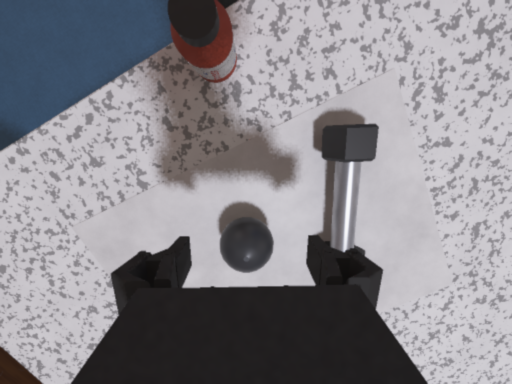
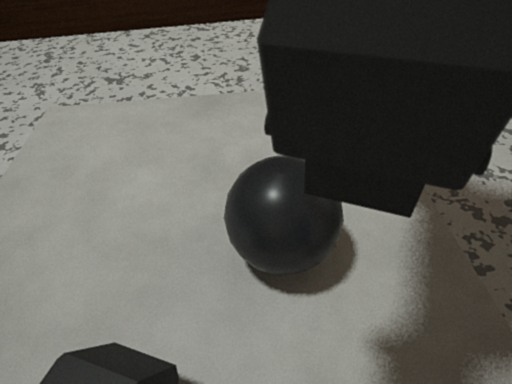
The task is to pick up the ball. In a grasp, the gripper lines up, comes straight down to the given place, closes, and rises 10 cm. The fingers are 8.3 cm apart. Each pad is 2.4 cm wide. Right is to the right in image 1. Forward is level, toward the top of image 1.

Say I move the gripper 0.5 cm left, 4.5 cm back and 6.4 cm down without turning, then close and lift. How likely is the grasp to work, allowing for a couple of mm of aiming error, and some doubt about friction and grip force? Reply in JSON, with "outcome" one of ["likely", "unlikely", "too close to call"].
{"outcome": "likely"}

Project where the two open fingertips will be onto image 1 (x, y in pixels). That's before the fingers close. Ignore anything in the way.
[205, 257] and [284, 256]

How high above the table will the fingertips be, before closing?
3.4 cm
